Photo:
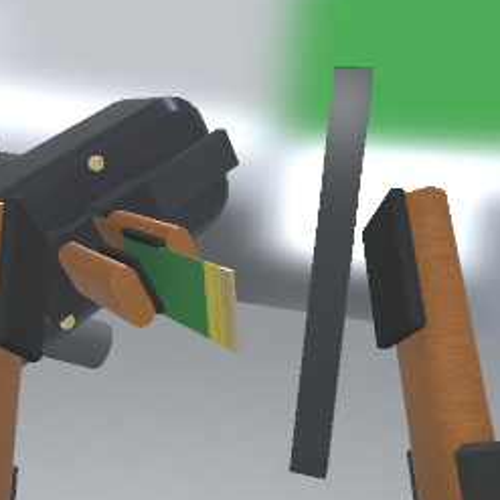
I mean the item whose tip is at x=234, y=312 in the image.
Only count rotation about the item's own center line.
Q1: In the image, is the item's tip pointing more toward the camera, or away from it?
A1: toward
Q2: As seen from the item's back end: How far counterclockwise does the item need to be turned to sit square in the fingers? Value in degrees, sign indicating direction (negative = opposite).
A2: -23
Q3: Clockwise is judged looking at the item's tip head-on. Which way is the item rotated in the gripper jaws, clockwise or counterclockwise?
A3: clockwise
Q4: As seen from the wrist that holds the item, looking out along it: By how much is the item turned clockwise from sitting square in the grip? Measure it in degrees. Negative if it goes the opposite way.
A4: -23
